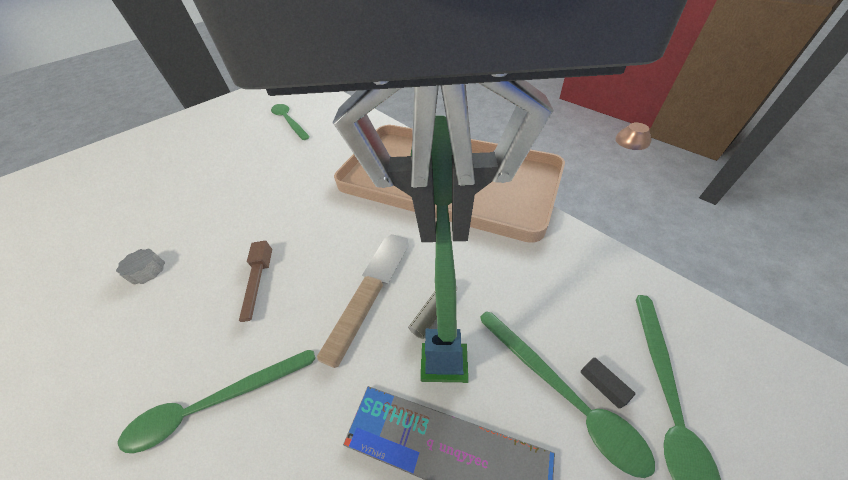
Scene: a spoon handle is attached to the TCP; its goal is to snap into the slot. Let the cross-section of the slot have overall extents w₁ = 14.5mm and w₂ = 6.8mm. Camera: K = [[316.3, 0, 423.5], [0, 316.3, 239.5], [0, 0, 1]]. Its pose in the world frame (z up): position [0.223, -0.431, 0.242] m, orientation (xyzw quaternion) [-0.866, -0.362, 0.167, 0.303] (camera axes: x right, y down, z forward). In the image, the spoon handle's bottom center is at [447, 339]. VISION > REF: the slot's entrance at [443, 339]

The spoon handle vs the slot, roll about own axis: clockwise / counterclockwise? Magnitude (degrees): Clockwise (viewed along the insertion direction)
Clockwise, 3 degrees
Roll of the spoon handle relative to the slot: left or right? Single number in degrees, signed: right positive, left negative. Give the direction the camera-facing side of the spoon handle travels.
-3
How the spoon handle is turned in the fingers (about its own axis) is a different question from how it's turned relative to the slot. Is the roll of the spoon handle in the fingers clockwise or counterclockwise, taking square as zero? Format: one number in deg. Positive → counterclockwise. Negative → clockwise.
-5
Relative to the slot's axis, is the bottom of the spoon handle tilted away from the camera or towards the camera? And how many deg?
Towards, 19 degrees
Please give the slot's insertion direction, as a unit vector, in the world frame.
[0.00, 0.00, -1.00]
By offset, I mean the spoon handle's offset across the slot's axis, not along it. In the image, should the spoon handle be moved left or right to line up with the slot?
Left
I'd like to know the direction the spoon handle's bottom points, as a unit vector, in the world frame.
[0.24, -0.22, -0.95]
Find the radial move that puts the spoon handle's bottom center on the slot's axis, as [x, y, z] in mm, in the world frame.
[-2.3, -1.8, 0.0]
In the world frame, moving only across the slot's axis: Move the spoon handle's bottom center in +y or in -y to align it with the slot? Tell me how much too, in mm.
-y, 2 mm
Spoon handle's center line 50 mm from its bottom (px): [445, 277]
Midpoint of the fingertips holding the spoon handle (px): [444, 234]
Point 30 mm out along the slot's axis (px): [441, 318]
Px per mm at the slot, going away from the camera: 1.5
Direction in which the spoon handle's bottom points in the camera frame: [0.07, 0.86, 0.51]
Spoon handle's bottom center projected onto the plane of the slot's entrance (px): [447, 340]
